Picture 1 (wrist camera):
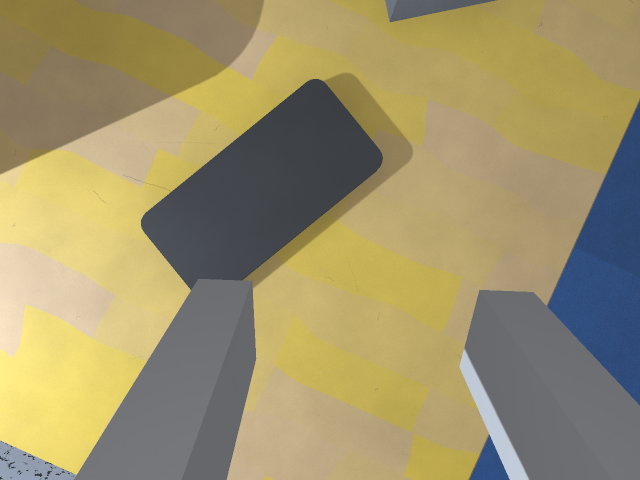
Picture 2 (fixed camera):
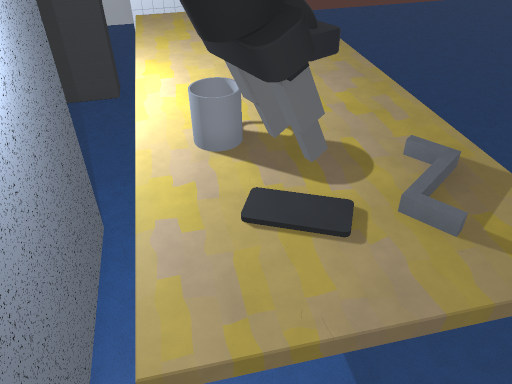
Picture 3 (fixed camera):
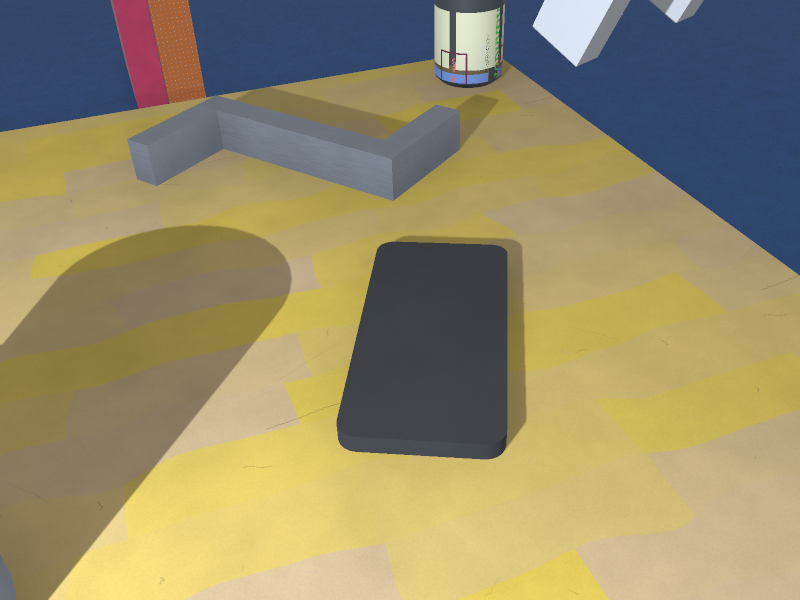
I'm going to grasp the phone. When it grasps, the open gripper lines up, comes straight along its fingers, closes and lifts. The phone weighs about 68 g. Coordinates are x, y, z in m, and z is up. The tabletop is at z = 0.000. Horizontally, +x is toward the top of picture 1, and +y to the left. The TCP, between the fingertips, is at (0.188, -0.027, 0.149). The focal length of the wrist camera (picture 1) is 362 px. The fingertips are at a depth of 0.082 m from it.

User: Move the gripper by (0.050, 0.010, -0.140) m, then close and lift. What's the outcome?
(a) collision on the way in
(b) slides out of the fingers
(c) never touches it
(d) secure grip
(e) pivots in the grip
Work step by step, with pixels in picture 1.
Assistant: Open fingertips: (280, 187) and (358, 190)
Their height above the table: 0.008 m
Way in: a finger hits the phone at (278, 204).
Answer: a
